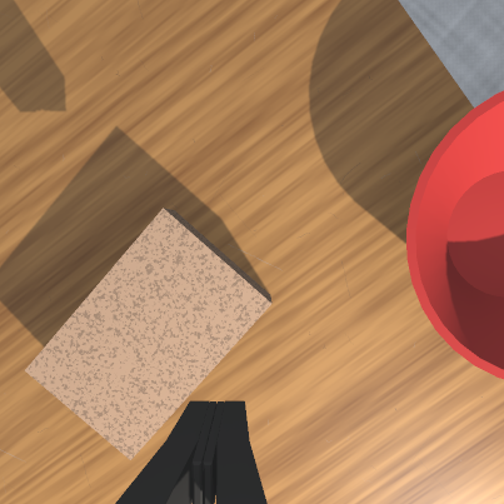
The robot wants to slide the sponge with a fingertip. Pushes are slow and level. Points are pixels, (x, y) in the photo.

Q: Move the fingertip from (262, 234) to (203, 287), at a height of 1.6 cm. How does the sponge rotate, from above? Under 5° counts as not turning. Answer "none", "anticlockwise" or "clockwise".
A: none
